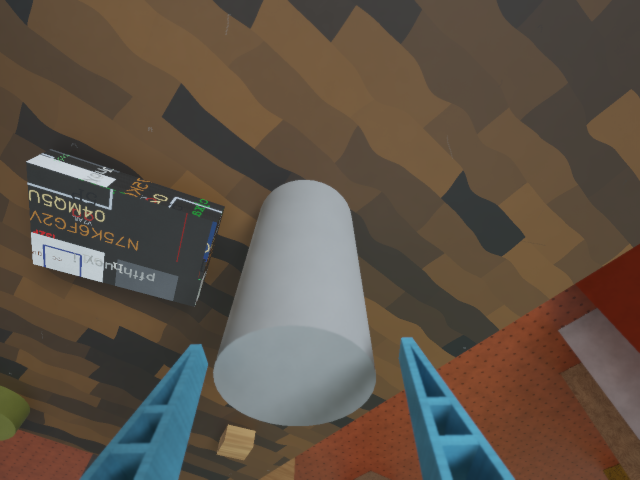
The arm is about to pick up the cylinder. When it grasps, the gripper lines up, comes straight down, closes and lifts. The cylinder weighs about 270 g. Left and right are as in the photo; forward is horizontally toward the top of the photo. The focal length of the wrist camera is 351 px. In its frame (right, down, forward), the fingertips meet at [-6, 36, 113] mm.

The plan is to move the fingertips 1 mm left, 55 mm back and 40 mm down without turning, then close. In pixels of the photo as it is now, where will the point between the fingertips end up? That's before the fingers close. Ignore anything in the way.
[305, 359]

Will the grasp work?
No.

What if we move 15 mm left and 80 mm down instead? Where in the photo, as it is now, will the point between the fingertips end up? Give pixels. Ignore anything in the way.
[280, 224]

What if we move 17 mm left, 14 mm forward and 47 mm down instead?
[265, 235]

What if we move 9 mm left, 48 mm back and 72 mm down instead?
[293, 303]
